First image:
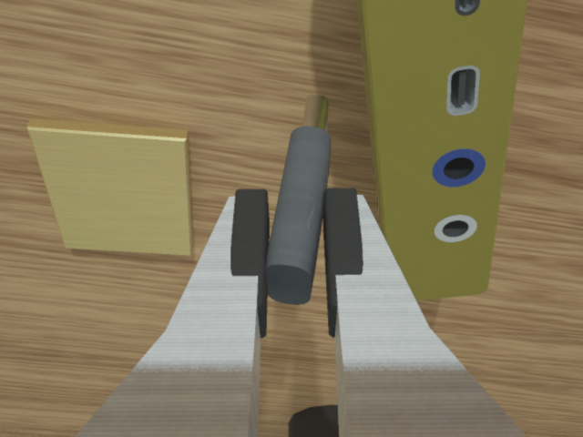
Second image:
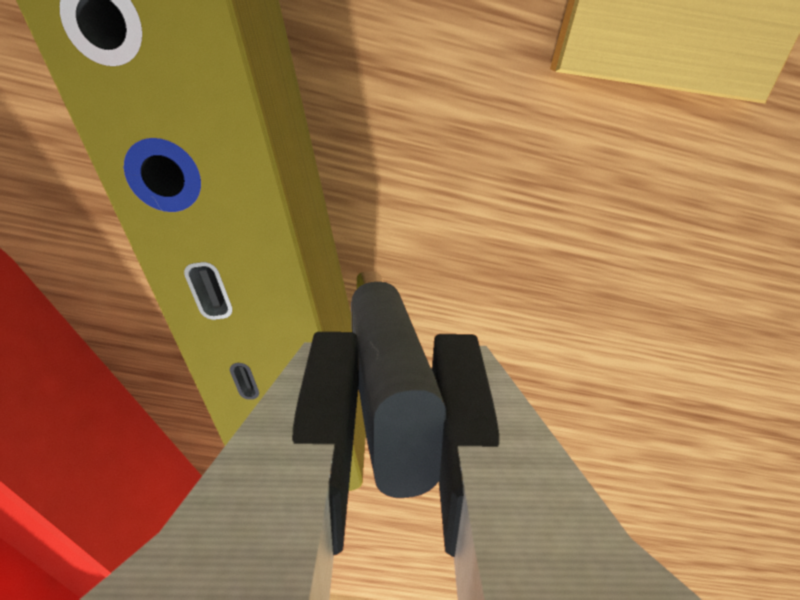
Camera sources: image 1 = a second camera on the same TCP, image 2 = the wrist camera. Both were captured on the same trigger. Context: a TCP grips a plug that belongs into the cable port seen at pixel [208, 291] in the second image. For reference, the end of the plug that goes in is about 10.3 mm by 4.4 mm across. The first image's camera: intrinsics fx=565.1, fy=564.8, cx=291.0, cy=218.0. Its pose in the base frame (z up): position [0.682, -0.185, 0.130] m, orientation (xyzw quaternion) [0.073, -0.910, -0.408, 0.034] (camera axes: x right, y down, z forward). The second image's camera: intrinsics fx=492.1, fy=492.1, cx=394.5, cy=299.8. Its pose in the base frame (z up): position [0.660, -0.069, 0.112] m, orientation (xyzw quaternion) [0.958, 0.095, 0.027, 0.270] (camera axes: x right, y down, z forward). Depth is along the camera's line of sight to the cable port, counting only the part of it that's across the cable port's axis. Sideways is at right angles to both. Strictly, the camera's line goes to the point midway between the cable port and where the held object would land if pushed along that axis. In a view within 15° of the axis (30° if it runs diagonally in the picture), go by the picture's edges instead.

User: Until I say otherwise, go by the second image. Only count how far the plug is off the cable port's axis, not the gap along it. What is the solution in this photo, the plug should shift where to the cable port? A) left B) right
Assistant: A

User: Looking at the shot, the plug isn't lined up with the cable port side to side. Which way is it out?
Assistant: Right

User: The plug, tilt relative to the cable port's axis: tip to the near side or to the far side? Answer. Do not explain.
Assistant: far side

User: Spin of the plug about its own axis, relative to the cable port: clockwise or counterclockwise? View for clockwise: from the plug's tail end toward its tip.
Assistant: clockwise

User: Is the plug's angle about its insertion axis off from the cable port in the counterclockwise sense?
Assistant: No.

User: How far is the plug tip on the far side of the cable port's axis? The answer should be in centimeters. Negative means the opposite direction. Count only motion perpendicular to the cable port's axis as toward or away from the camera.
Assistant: -1.30

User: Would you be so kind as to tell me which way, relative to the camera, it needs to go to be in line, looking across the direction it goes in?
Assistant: Away from the camera

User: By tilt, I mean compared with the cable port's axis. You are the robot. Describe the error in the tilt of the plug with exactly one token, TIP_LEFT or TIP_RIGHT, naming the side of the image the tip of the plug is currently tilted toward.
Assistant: TIP_LEFT

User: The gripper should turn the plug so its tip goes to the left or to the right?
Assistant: So the tip goes to the right.
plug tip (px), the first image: (317,112)
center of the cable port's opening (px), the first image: (462,91)
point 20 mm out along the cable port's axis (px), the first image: (484,155)
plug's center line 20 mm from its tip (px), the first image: (304,189)
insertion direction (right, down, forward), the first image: [0.00, -0.75, 0.67]
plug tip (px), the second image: (369,297)
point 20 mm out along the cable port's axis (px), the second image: (166,357)
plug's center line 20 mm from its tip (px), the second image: (383,352)
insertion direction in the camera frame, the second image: [0.00, -0.52, 0.85]
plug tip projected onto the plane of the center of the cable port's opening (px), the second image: (370,286)
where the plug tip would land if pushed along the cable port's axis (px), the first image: (316,100)
